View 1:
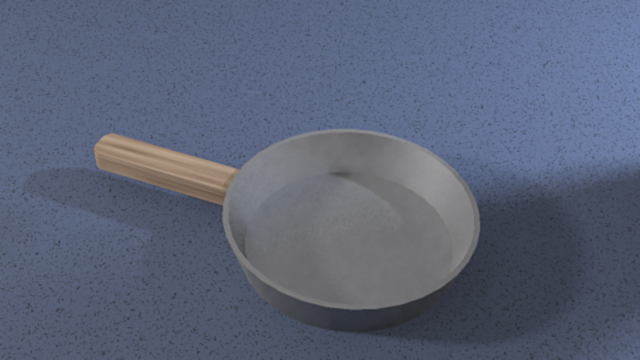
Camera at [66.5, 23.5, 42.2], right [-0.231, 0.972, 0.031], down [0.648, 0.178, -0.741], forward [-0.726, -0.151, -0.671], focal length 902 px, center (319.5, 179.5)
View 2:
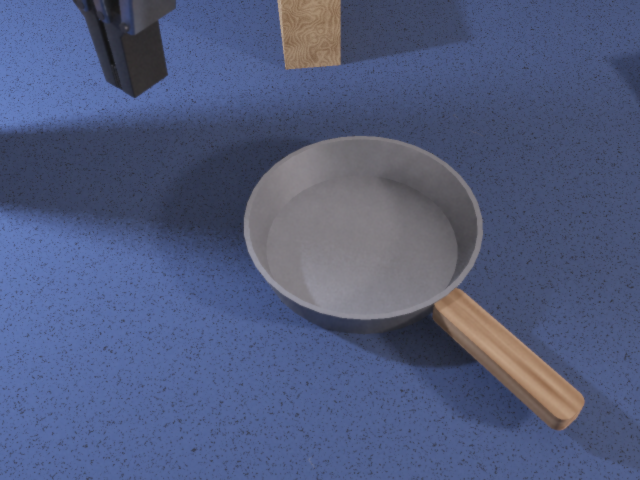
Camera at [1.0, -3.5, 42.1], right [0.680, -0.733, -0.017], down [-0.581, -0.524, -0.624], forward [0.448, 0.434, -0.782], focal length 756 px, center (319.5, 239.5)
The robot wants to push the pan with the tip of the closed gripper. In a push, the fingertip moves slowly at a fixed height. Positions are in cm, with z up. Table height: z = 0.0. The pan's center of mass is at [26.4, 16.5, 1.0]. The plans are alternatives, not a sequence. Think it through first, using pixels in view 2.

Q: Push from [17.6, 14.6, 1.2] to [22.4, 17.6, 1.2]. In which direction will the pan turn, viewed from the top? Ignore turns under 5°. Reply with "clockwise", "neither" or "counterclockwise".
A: Center of mass: [369, 246]
Path: [300, 342] to [317, 269]
Looking along the push, its line passes 3.1 cm left of the center of mass.
Pushing on the left turns it clockwise.
Answer: clockwise

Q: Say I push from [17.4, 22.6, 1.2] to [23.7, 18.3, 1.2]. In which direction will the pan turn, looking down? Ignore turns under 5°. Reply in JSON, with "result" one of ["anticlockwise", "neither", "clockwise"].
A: Center of mass: [369, 246]
Path: [211, 274] to [322, 253]
Looking along the push, its line passes 0.1 cm right of the center of mass.
That leaves almost no lever to turn it.
Answer: {"result": "neither"}

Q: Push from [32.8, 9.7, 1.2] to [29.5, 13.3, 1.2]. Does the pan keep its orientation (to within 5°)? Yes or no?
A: Center of mass: [369, 246]
Path: [505, 242] to [432, 242]
Looking along the push, its line passes 0.2 cm right of the center of mass.
That leaves almost no lever to turn it.
Answer: Yes
